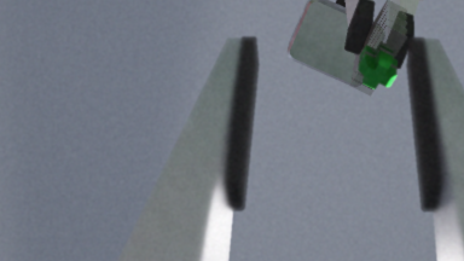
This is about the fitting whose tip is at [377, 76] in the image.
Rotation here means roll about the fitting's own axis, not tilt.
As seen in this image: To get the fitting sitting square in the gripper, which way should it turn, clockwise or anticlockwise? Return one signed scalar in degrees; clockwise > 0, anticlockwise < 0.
-9
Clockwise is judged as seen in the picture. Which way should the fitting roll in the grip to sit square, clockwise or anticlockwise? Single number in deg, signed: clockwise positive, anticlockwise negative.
-9
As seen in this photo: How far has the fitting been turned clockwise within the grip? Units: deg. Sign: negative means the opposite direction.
9
